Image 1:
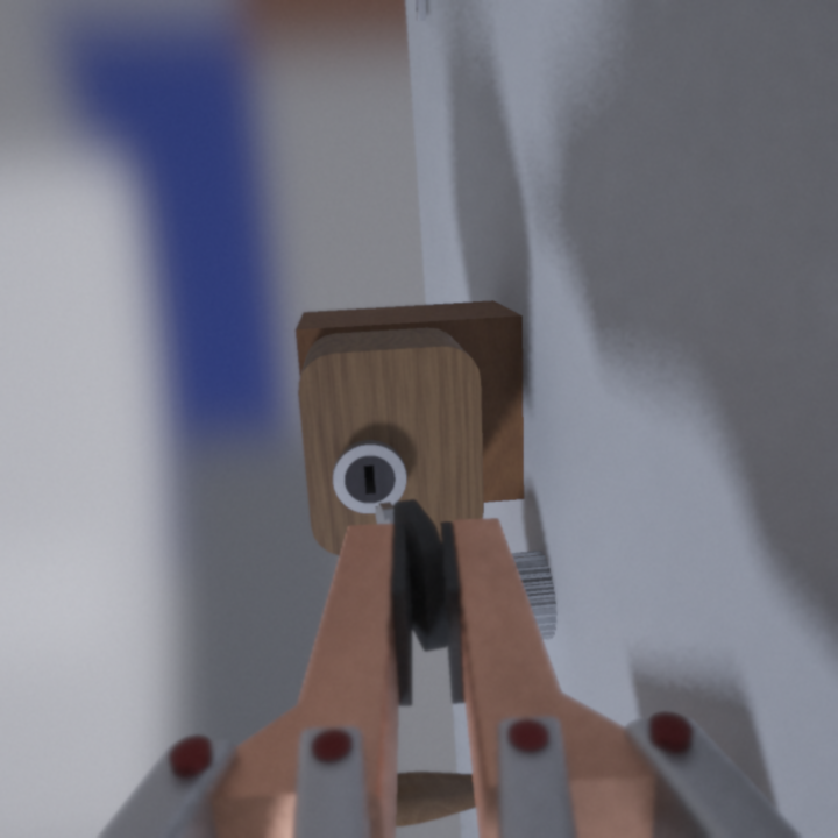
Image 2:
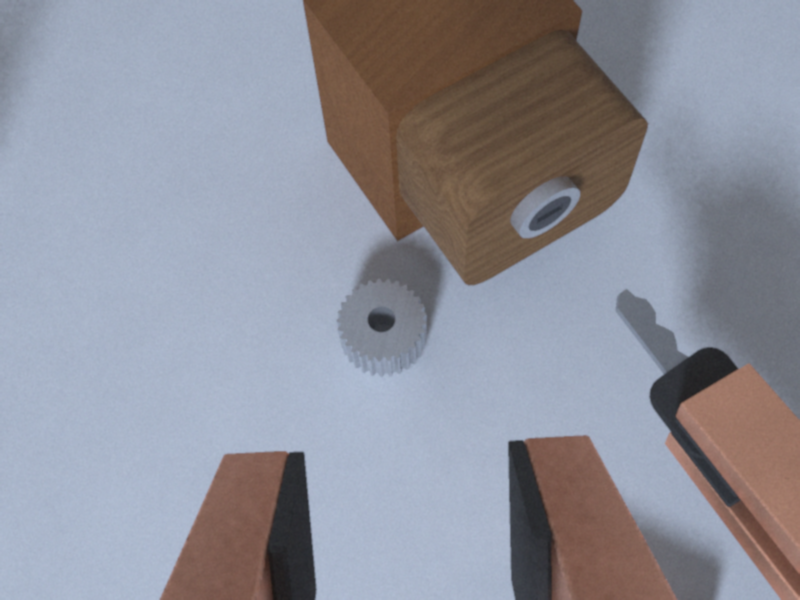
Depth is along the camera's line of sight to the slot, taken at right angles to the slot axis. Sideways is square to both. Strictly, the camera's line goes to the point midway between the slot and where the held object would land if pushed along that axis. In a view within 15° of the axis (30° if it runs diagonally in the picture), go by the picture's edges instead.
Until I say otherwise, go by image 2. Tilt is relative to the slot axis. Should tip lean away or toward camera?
away
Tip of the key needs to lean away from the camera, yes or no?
Yes
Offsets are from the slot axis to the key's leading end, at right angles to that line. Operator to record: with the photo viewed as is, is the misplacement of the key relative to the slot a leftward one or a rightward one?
Rightward
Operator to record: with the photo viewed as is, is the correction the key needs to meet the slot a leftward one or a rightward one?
Leftward
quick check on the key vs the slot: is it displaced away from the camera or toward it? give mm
away from the camera, 2.8 mm
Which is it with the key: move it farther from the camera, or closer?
Move it closer to the camera, 2.8 mm.
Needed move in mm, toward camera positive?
2.8 mm
